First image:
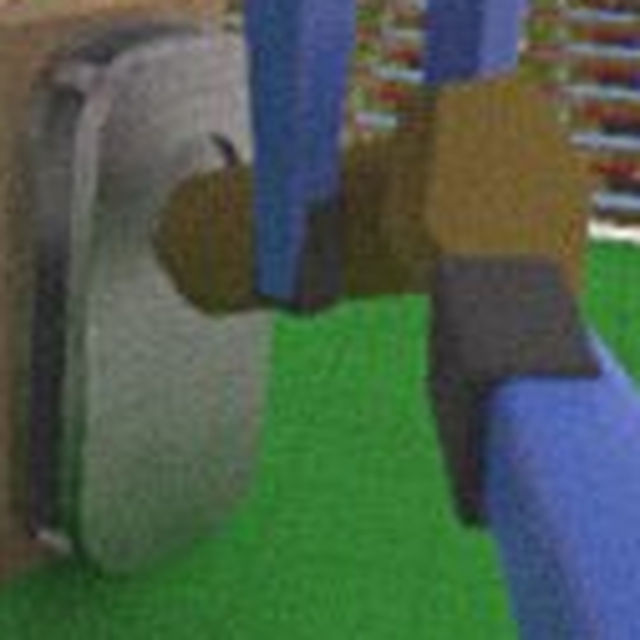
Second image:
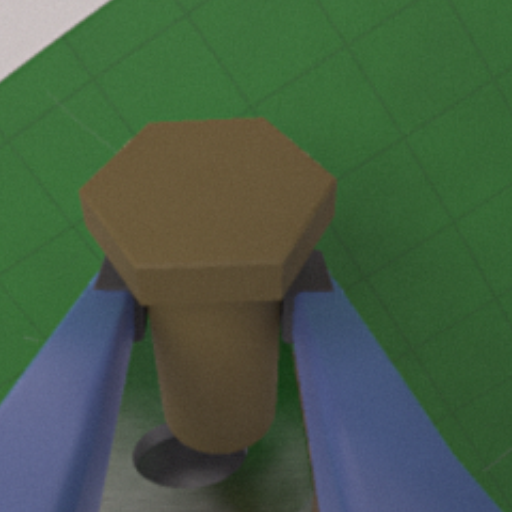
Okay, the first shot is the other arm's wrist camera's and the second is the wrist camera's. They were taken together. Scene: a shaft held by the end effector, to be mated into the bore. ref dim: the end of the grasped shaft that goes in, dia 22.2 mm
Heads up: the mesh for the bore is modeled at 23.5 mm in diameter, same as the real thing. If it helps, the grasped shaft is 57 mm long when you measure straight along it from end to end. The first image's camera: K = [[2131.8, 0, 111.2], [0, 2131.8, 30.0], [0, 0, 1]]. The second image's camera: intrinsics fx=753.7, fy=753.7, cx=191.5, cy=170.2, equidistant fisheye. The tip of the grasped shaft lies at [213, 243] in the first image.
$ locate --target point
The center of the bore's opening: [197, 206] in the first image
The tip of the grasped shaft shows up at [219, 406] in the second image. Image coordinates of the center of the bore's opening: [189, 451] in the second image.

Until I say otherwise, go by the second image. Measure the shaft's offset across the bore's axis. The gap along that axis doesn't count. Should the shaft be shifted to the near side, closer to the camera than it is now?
Yes
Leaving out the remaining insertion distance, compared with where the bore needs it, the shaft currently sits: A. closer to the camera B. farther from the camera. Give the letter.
B
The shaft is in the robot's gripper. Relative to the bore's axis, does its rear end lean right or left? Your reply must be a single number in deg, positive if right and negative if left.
+1
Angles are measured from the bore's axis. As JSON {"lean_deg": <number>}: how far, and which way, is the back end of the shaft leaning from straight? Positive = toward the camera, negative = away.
{"lean_deg": 21}
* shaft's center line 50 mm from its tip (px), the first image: [470, 204]
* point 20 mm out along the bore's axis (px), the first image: [297, 237]
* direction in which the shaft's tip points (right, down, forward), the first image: [-0.66, 0.18, 0.73]
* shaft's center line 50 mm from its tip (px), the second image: [209, 220]
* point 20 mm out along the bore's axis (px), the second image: [178, 369]
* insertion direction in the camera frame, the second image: [0.10, 0.95, 0.29]
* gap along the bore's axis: 9 mm
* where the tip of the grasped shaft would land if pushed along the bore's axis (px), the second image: [223, 442]
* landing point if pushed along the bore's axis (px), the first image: [167, 228]
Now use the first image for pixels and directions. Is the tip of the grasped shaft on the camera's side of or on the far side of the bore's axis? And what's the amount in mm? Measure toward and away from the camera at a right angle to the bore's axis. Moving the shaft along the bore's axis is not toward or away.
camera's side, 5 mm
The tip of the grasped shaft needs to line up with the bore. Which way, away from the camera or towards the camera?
away
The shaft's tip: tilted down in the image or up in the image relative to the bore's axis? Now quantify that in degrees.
down, 18 degrees
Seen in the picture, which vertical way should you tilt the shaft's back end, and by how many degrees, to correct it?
Down, 18°
